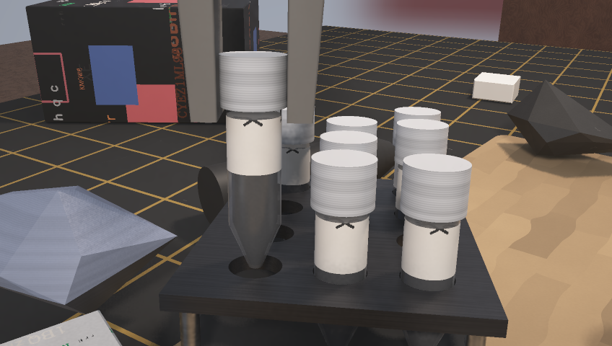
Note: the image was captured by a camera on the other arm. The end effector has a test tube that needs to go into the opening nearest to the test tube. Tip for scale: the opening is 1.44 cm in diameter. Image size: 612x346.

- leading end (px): (255, 265)
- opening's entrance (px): (255, 265)
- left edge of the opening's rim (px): (228, 266)
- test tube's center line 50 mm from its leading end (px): (253, 78)
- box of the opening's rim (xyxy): [228, 254, 282, 278]
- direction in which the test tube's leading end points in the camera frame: [-0.02, 0.96, 0.28]
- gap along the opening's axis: 0.2 mm
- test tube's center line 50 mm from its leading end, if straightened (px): (254, 78)
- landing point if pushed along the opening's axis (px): (255, 266)
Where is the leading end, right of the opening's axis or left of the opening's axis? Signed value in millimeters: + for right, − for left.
0.0
